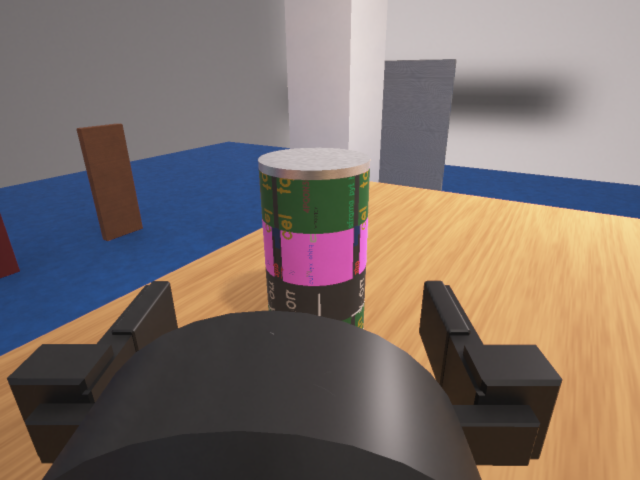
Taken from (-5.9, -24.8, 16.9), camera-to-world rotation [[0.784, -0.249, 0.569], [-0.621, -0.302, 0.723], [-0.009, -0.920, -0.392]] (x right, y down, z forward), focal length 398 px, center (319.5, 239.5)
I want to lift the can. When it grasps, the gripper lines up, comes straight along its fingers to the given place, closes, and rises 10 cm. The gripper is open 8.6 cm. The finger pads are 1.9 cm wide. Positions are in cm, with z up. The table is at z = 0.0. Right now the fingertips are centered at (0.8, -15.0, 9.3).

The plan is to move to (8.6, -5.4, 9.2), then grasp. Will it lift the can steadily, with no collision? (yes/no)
yes

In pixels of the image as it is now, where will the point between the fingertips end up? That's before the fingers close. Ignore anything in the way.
(310, 202)

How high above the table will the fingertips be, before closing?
9.2 cm

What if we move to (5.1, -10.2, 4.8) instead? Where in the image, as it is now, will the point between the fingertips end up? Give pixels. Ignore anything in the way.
(313, 314)

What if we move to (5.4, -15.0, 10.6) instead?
(389, 241)
